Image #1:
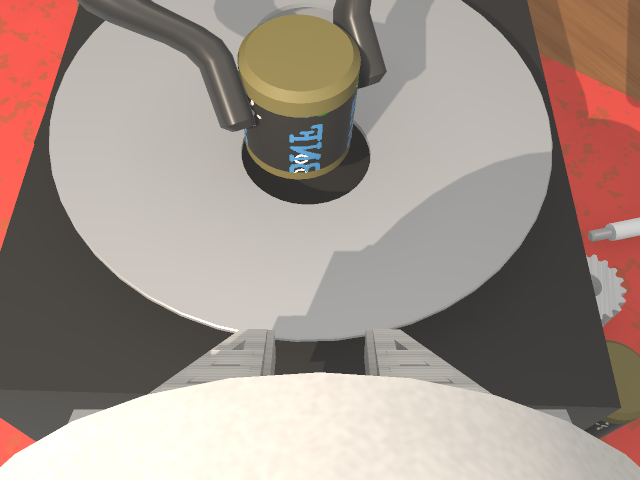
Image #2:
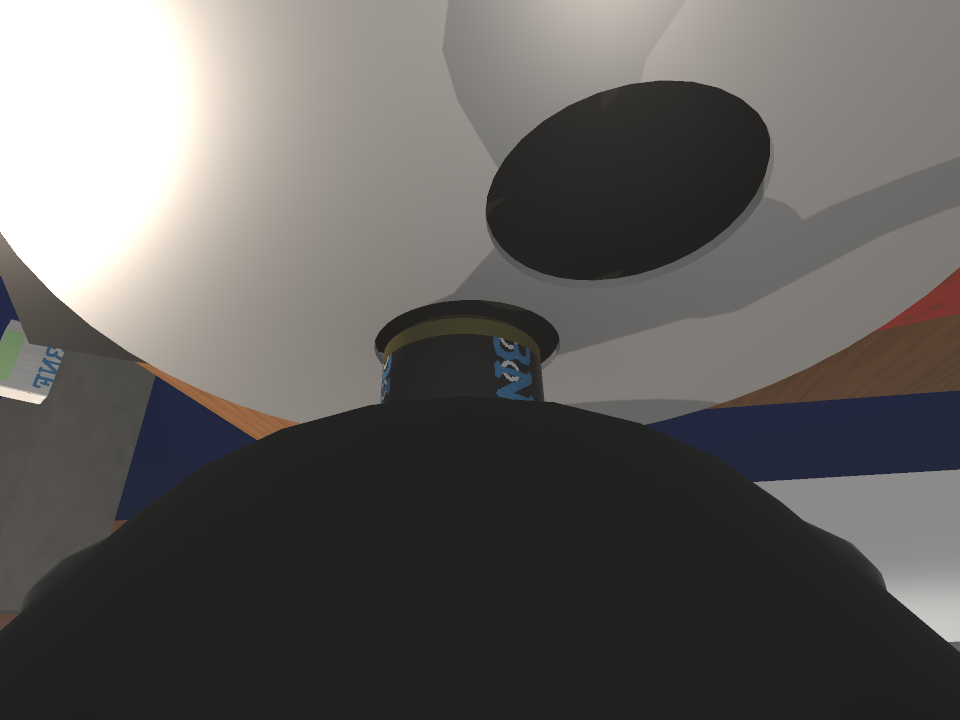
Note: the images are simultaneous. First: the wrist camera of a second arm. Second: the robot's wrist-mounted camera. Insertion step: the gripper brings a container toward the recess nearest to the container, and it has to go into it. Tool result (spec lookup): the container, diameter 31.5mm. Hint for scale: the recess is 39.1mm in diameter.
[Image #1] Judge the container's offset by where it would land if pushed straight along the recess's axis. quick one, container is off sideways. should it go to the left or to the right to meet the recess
to the right
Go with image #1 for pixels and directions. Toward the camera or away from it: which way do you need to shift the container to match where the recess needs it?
Toward
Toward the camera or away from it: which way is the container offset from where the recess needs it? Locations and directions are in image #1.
Away
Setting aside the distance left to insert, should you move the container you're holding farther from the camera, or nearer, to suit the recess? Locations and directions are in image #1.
Nearer
